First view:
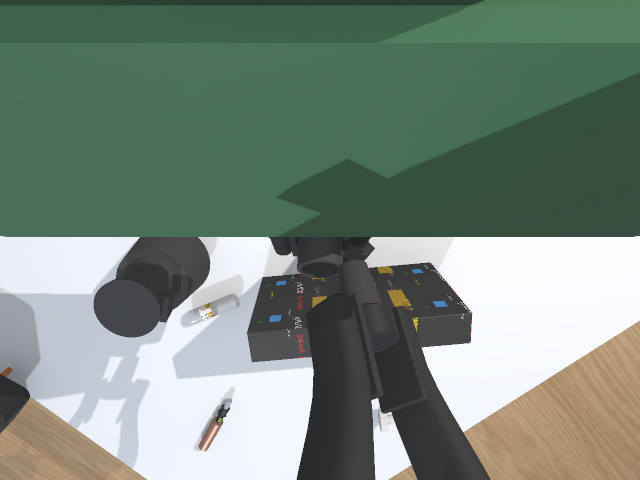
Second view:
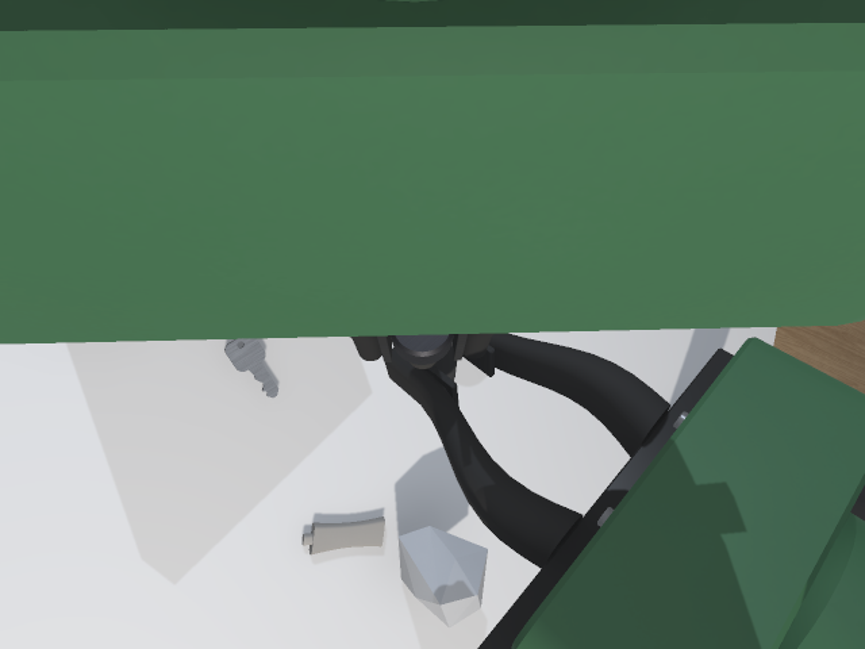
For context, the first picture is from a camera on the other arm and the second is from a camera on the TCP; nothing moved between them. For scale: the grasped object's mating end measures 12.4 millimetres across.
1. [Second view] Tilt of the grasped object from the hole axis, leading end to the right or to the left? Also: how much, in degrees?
0°
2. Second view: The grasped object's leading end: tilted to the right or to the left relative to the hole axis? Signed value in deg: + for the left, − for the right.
0
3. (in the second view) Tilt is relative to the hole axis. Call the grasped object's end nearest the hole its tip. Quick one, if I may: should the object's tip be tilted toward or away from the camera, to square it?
Toward
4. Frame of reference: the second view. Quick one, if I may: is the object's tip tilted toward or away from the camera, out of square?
Away
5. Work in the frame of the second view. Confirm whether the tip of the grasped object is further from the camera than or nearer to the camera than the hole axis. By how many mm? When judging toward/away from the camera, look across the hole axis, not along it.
Nearer, 10.7 mm
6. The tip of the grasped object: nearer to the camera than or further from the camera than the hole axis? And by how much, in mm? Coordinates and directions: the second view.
Nearer, 10.7 mm
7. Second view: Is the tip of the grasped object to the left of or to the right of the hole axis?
Left
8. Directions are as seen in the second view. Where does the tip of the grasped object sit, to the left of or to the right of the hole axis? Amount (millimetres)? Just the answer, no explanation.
Left, 4.3 mm
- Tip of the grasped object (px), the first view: (352, 268)
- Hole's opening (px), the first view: (320, 270)
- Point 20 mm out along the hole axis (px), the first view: (320, 327)
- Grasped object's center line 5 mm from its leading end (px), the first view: (355, 281)
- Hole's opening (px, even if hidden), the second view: (436, 326)
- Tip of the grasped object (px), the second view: (422, 353)
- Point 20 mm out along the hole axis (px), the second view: (438, 291)
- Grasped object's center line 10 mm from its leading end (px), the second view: (422, 343)
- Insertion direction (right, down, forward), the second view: [-0.01, 0.53, 0.85]
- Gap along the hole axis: 1.2 mm
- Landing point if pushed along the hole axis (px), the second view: (422, 355)
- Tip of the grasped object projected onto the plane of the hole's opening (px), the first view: (352, 264)
